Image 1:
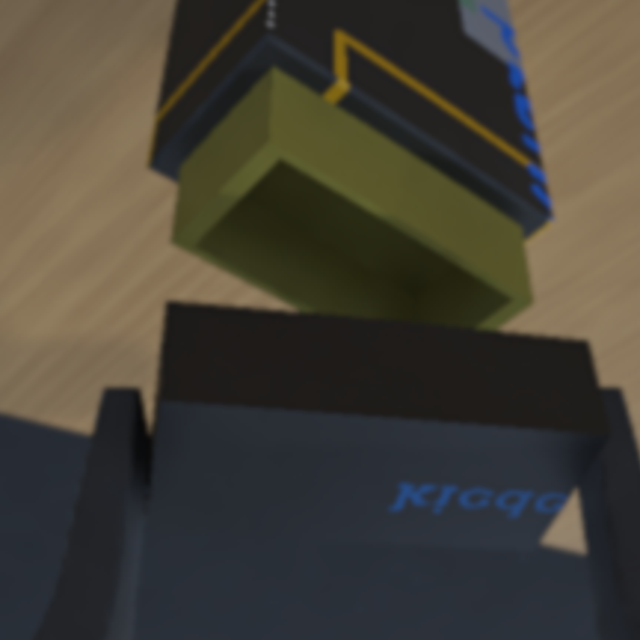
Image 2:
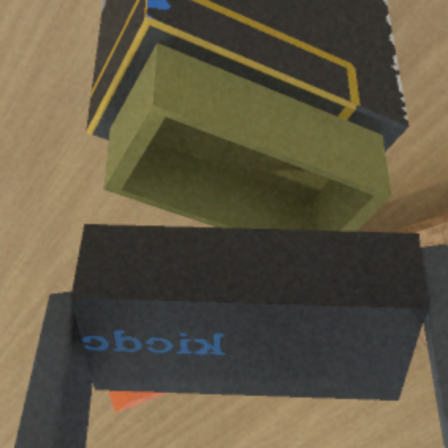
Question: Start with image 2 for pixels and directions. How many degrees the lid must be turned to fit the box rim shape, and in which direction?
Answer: 28° clockwise
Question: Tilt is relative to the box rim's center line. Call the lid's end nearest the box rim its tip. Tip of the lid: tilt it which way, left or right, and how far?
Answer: 3° to the left
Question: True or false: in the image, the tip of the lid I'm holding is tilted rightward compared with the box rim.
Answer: True
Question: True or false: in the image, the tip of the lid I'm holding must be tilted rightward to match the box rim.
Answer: False
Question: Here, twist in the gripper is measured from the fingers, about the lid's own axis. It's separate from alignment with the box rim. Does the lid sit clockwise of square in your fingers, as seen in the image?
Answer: Yes
